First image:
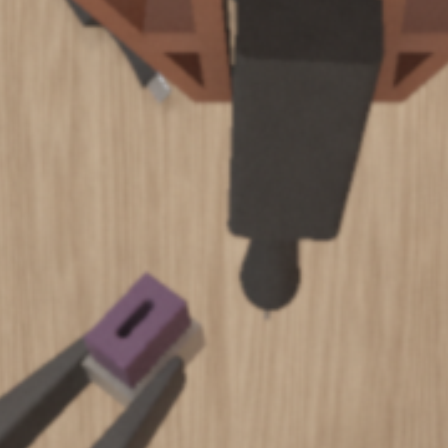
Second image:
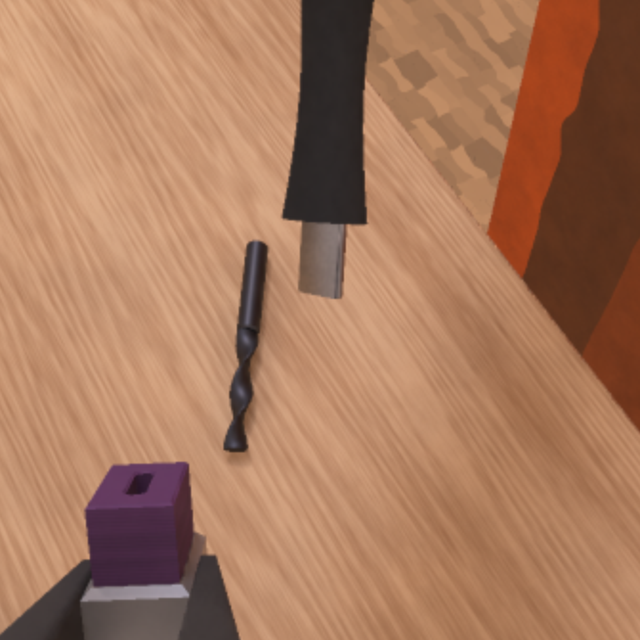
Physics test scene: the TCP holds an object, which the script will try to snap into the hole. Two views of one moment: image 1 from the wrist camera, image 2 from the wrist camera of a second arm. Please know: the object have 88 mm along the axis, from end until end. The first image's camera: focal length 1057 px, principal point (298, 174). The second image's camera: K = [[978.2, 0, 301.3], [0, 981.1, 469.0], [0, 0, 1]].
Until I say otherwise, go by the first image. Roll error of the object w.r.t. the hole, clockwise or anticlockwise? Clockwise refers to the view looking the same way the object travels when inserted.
Anticlockwise
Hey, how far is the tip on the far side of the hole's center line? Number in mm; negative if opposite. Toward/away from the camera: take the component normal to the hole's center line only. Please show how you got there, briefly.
The first image: tip at (267, 298), hole at (135, 318)
The second image: tip at (319, 295), hole at (139, 482)
Let g be the gap along the axis, d the offset away from the first image's camera, and s the offset to the right in the first image
s ≈ 24.9 mm
In the first image it looks -3.8 mm out along the axis: 0.44 g + 0.89 d - 0.12 s = -3.8
In the second image it looks 23.4 mm out along the axis: 0.96 g + 0.23 d + 0.19 s = 23.4
Solving: g = 22.3 mm, d = -11.9 mm
So: -11.9
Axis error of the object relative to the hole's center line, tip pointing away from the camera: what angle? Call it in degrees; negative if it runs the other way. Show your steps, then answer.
Tip at (267, 298)
50 mm back along its center line: (286, 156)
If it were straight, that would be at (258, 139)
The difference has a component of 21.4 px nearer to the camera
At about 6.06 px/mm, that's 21.4 / 6.06 = 3.5 mm
Its rear end leans asin(3.5 / 50) = 4° that way, so its tip points further from the camera
So: 4
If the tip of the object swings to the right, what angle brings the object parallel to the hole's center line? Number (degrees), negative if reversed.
4
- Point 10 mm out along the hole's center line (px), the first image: (128, 296)
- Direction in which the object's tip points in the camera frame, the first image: [-0.08, 0.49, 0.87]
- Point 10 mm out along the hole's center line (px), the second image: (133, 409)
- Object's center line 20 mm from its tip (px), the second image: (328, 143)
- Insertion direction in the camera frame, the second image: [0.04, 0.96, 0.29]
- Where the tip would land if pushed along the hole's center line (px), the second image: (325, 451)
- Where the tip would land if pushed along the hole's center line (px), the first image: (270, 348)
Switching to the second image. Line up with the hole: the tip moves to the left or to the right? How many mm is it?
26.0 mm left
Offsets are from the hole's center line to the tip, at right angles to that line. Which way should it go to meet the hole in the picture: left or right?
Left
